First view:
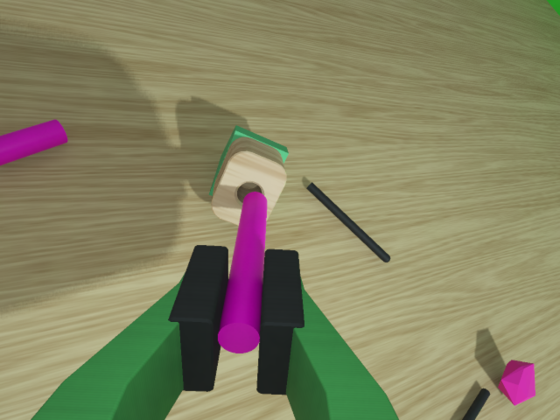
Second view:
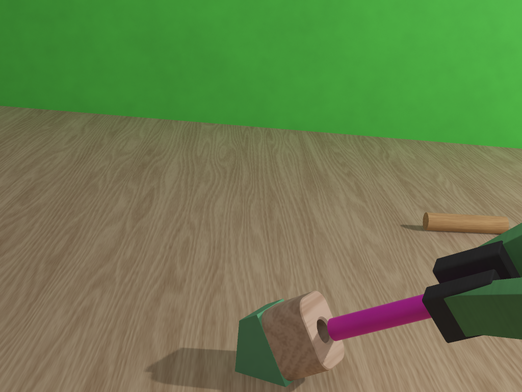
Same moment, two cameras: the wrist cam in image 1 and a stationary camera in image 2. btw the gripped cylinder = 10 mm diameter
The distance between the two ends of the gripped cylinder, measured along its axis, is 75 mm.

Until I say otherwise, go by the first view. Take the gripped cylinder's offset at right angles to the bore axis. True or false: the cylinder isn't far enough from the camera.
False

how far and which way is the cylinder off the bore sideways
2.2 mm right

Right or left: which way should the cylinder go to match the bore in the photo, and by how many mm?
Left, 2.2 mm

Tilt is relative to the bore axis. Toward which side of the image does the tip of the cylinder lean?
Right

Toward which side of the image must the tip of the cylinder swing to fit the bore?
Left

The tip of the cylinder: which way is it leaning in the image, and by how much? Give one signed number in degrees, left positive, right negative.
-5°
